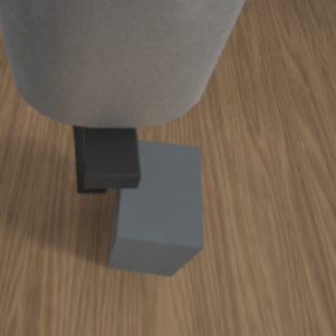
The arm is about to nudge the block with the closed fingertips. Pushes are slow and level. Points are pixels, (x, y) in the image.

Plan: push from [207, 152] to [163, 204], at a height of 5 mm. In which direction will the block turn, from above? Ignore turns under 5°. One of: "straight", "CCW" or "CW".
straight
